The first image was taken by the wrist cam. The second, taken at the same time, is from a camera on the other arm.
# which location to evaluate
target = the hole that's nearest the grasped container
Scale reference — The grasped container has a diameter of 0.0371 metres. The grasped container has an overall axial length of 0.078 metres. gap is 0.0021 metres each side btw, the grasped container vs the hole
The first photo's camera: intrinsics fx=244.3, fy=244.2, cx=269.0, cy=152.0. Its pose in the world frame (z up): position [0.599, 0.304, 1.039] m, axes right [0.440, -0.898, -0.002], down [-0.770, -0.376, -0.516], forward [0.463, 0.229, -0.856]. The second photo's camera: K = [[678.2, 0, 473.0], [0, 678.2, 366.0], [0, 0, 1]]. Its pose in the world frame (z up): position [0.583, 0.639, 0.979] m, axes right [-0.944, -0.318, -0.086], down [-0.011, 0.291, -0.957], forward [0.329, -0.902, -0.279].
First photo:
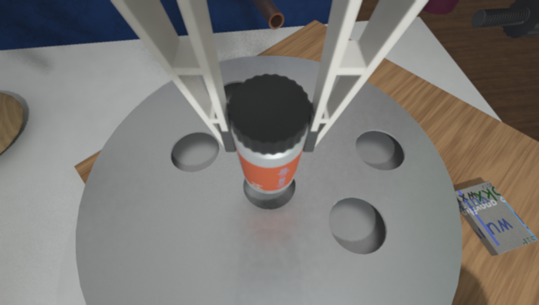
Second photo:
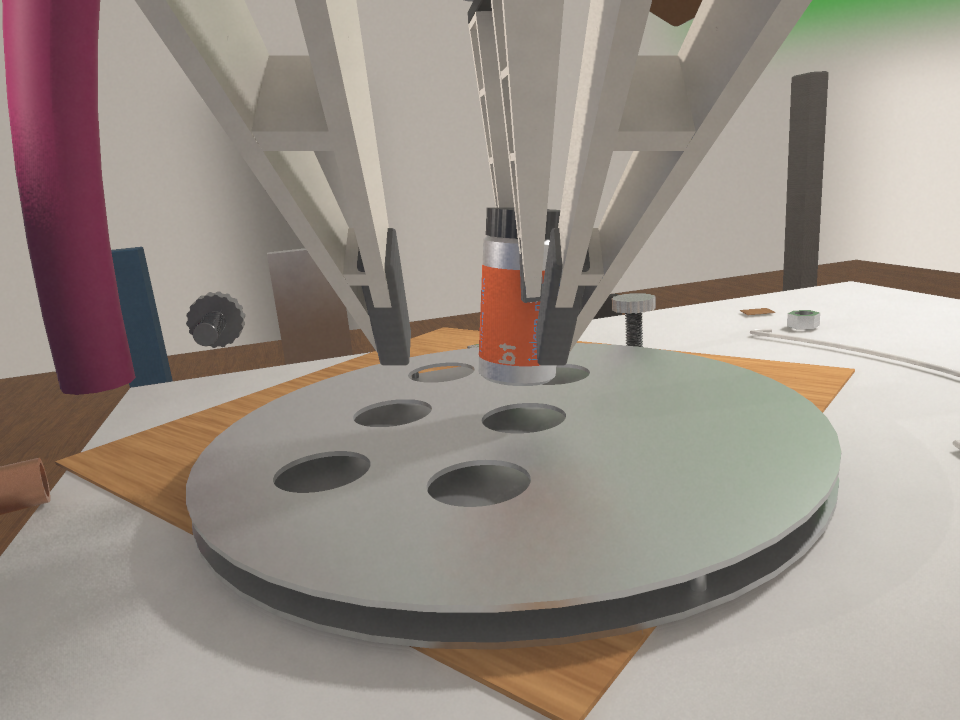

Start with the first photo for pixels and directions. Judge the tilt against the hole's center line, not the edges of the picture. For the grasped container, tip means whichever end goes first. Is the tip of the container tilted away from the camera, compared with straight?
Yes

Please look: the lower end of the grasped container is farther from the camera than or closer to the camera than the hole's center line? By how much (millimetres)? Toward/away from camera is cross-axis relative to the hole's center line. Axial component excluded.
Farther, 2.0 mm

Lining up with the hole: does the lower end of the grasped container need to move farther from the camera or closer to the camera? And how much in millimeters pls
Closer, 2.0 mm

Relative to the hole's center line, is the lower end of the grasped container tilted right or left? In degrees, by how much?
0°

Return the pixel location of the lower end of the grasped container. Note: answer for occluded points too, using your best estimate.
(269, 169)

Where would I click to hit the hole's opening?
(269, 183)

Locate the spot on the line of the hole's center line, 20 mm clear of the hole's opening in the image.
(269, 172)

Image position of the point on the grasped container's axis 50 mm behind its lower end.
(269, 136)

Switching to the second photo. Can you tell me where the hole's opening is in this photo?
(523, 417)

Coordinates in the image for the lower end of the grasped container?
(516, 376)

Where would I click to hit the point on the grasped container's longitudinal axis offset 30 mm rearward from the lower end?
(519, 314)

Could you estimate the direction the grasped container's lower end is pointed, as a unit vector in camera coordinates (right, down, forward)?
[-0.04, 0.97, 0.26]

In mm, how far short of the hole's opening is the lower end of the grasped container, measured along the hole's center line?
21.3 mm

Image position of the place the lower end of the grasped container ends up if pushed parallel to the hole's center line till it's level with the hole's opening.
(519, 417)

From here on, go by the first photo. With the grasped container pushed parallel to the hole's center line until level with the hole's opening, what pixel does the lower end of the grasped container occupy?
(269, 181)
